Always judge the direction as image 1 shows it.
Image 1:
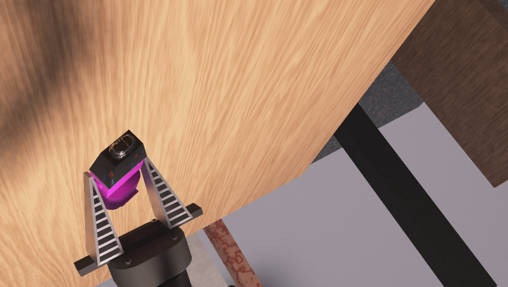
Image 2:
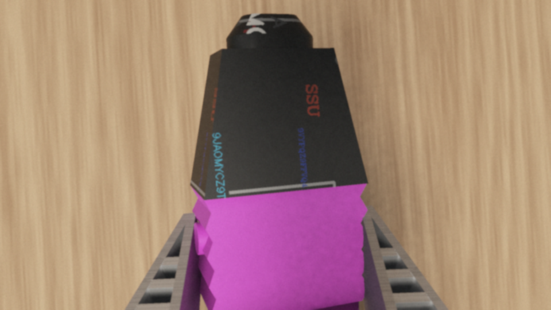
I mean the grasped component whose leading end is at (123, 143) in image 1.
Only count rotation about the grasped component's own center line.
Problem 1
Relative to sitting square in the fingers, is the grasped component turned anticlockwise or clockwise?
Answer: anticlockwise
